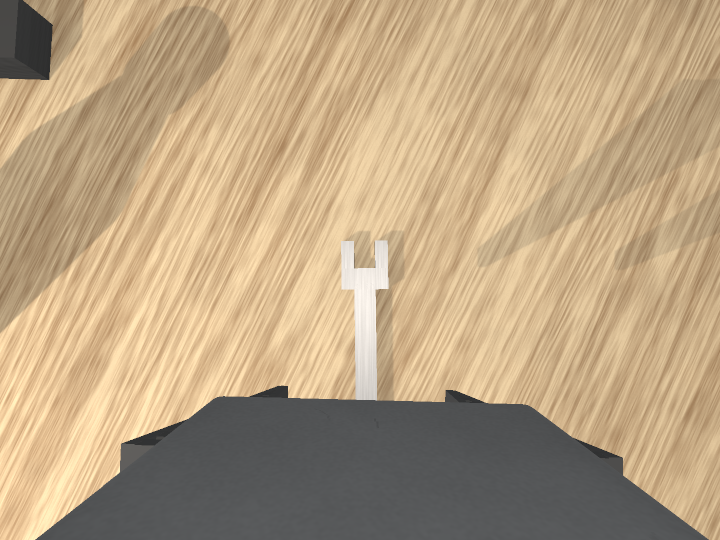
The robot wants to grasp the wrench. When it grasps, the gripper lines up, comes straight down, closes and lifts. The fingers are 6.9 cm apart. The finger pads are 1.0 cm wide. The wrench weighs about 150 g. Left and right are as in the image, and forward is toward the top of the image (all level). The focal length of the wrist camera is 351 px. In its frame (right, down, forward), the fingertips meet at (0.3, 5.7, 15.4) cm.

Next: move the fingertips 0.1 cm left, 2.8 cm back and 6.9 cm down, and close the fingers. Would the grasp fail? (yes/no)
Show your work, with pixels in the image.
Open fingertips: (309, 405) and (418, 408)
Their height above the table: 0.5 cm
Way in: clear.
The fingers overlap it by 0.3 cm from their tips.
Width at the pads: 1.2 cm
Once gripped, the pads press on it head-on.
Weight: about 150 g
Center of mass: (365, 355), 3.3 cm horizontally from the middle of where it's gripped
The pads can hold that.
Answer: no

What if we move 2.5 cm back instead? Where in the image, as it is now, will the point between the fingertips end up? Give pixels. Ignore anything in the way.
(366, 457)

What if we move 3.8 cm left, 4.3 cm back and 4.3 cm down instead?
(296, 451)

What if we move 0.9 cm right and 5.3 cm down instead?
(380, 369)

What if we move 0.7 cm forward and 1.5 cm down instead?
(366, 373)

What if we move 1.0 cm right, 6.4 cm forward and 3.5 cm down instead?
(383, 258)

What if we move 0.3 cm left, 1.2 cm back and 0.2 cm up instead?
(359, 428)

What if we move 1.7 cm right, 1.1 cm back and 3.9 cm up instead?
(419, 474)

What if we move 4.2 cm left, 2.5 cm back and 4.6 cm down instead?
(291, 415)
